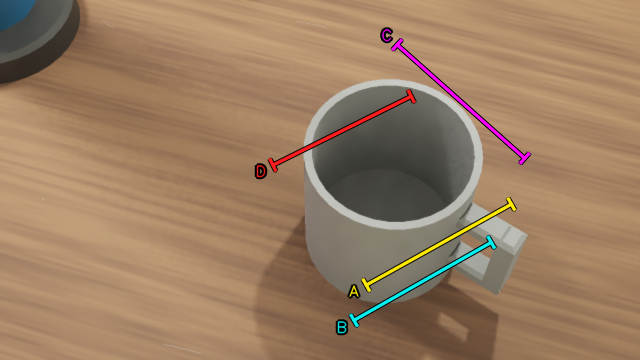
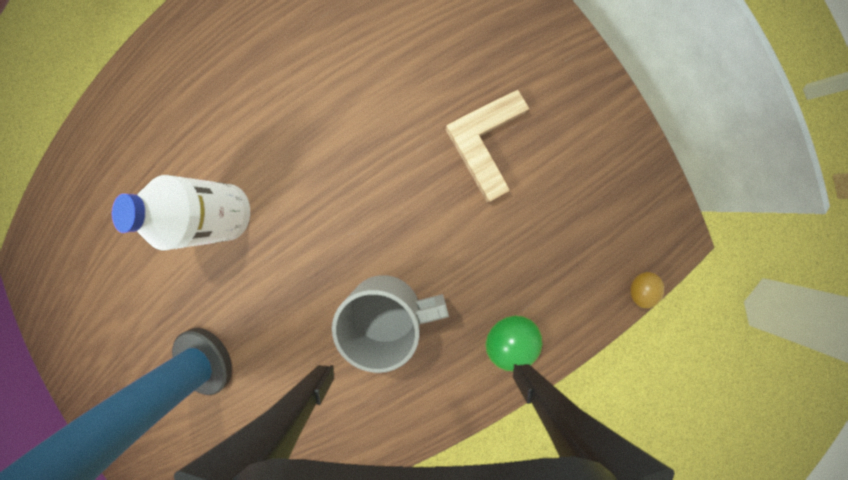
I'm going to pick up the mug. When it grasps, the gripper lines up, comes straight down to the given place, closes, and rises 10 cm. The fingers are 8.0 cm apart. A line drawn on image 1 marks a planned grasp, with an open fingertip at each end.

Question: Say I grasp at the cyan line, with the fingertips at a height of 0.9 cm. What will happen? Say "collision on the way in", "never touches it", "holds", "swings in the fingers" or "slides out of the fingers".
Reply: holds
